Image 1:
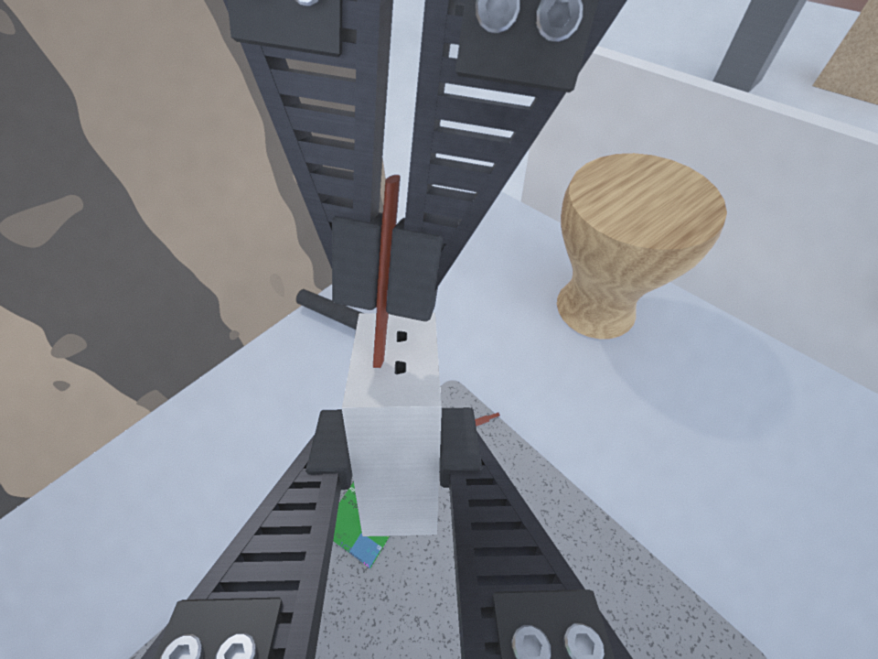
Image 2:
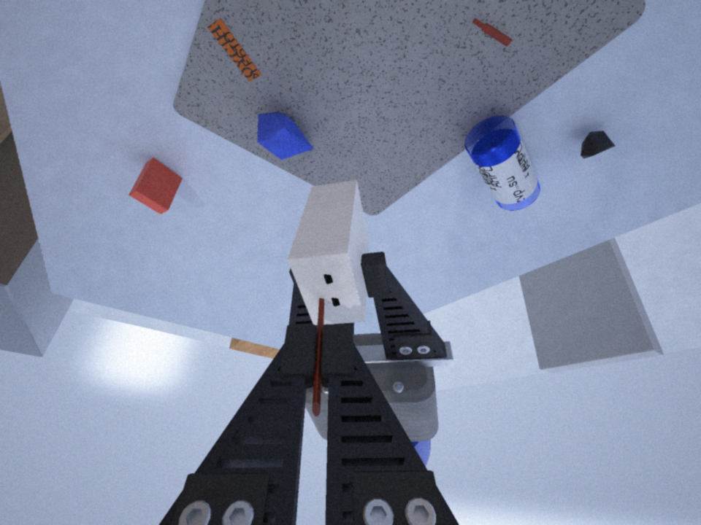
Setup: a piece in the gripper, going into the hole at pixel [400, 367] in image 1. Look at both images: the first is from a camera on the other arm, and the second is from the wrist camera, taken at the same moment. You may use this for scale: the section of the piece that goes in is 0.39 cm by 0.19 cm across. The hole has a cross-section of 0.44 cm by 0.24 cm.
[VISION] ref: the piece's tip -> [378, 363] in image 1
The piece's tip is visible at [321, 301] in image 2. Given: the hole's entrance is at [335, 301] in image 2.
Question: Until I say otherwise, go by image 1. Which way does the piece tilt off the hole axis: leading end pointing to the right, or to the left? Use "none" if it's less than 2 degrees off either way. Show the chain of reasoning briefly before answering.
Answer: Leading end at [378, 363]
30 mm back along its center line: [388, 238]
If it were straight, that would be at [368, 240]
The difference has a component of 19.9 px to the right
At about 5.43 px/mm, that's 19.9 / 5.43 = 3.7 mm
Its tail end leans asin(3.7 / 30) = 7° that way, so its leading end points to the left
Final answer: Left
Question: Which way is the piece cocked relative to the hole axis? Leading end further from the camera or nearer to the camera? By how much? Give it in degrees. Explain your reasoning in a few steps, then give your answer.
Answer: Leading end at [378, 363]
30 mm back along its center line: [388, 238]
If it were straight, that would be at [368, 240]
The difference has a component of 3.1 px further from the camera
At about 2.33 px/mm, that's 3.1 / 2.33 = 1.3 mm
Its tail end leans asin(1.3 / 30) = 2° that way, so its leading end points nearer to the camera
Final answer: Nearer, 2 degrees
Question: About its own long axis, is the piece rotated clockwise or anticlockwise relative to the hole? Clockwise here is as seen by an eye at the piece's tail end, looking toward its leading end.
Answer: Clockwise
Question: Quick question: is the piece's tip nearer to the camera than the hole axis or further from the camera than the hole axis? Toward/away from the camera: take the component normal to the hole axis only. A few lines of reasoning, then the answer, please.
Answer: Image 1: leading end at [378, 363], hole at [400, 367]
Image 2: leading end at [321, 301], hole at [335, 301]
Let g be the gap along the axis, d the offset away from image 1's camera, and s the offset to the right in image 1
s ≈ -4.8 mm
In image 1 it looks 1.1 mm out along the axis: 0.74 g + 0.67 d + 0.02 s = 1.1
In image 2 it looks 0.7 mm out along the axis: 0.74 g - 0.62 d - 0.27 s = 0.7
Solving: g = 0.4 mm, d = 1.4 mm
Final answer: Further
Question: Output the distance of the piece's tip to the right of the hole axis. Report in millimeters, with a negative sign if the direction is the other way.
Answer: -4.8
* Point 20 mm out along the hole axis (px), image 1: [397, 291]
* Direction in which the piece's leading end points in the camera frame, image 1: [-0.12, 0.83, 0.54]
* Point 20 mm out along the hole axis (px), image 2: [329, 349]
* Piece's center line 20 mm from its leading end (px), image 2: [319, 345]
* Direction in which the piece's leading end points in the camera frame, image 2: [-0.01, -0.58, 0.82]
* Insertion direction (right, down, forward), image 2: [0.09, -0.63, 0.77]
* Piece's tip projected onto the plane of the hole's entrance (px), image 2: [321, 301]
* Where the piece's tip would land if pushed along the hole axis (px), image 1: [378, 364]
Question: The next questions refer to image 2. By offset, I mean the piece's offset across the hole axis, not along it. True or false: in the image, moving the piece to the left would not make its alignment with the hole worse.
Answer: False
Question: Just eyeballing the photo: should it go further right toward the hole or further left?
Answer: It should go further right.
